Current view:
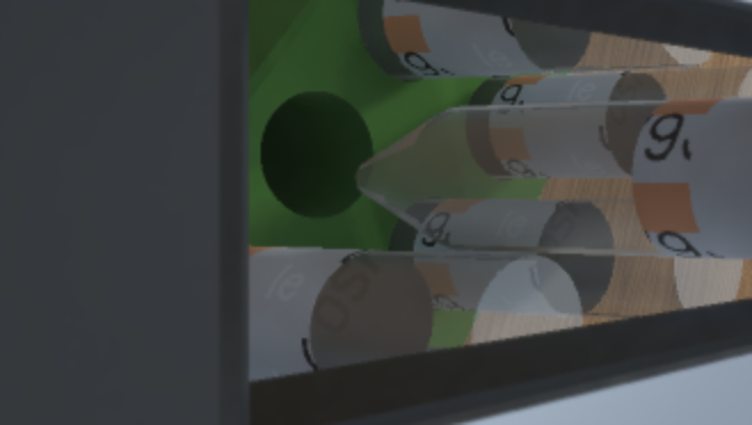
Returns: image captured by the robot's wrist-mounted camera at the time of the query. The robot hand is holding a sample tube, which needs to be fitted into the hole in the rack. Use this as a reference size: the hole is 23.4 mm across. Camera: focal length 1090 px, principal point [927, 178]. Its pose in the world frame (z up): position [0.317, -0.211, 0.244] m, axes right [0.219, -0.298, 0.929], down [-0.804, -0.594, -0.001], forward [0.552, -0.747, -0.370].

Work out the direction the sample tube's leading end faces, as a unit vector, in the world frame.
[0.00, 0.00, -1.00]
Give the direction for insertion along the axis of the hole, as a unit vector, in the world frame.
[0.00, 0.00, -1.00]
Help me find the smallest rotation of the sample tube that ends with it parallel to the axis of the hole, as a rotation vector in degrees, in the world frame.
[0, 0, 0]
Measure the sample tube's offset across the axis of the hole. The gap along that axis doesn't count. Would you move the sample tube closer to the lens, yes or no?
No
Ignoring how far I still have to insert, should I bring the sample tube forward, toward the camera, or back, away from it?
I should bring it back.
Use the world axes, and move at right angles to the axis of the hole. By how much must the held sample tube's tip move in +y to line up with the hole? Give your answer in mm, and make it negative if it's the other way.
-7.3
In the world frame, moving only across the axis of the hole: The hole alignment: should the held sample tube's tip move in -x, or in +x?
+x
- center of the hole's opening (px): [319, 154]
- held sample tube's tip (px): [370, 178]
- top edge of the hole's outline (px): [318, 91]
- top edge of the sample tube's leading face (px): [370, 161]
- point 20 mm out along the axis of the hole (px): [401, 153]
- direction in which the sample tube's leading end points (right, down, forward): [-0.93, 0.00, 0.37]
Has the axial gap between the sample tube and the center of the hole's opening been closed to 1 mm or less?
no
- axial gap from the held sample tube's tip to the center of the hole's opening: 26.6 mm
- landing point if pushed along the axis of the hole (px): [256, 178]
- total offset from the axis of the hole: 13.1 mm
